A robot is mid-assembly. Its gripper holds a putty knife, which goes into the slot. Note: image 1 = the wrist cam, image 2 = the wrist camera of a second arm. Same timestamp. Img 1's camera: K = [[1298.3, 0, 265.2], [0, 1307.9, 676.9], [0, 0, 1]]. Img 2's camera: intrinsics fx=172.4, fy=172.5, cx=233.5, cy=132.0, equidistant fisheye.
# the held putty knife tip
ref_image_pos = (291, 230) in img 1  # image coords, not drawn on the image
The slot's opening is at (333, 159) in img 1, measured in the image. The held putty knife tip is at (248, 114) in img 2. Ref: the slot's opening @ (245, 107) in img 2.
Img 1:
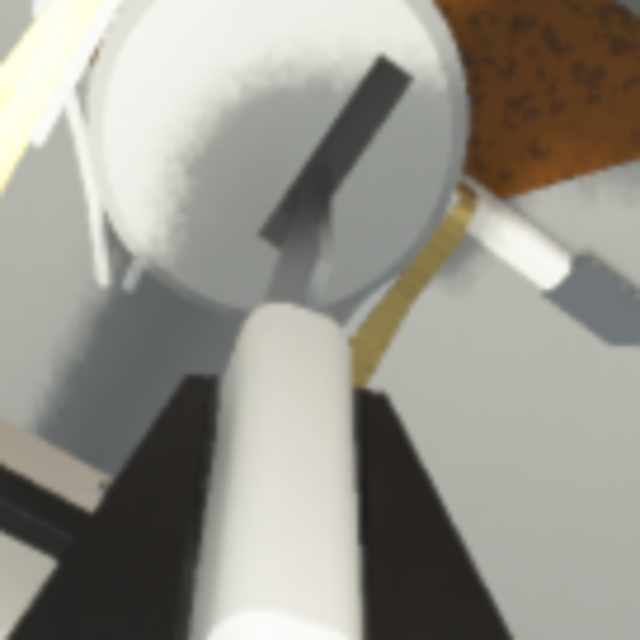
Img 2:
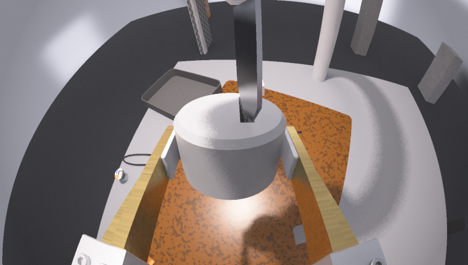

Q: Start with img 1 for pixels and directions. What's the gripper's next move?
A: Tilt the putty knife's tail end 3° right, pivoting on its tip. Turn it 14° clockwise, as seen from its tail end. Move the putty knife 0.67 cm right and 0.75 cm towards the camera. Then guide it straight in.
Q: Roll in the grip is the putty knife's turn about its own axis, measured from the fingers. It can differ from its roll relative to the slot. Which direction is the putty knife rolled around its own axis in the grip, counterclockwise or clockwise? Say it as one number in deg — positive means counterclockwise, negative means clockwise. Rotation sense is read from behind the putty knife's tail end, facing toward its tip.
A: -16
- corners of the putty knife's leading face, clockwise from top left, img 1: (303, 189), (309, 192), (280, 269), (274, 267)
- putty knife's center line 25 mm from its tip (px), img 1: (288, 304)
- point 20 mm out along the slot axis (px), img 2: (246, 62)
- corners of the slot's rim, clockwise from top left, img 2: (238, 96), (249, 97), (254, 122), (240, 122)
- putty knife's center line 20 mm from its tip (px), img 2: (246, 63)
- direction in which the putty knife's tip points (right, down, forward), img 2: [0.05, 0.83, 0.55]
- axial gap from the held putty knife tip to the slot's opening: 0.16 cm
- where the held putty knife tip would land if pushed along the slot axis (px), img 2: (247, 118)
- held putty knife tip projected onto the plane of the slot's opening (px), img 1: (291, 226)
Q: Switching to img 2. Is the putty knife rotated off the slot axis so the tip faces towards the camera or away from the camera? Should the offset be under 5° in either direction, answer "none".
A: none
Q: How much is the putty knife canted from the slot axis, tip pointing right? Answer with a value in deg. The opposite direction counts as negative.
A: 3
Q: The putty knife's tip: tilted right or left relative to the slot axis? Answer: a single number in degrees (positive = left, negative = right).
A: -3
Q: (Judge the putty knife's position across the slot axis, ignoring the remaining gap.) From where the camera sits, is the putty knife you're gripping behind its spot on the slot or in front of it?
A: In front
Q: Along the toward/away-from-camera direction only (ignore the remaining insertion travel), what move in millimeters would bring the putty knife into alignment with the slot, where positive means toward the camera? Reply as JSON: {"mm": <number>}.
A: {"mm": -10.0}
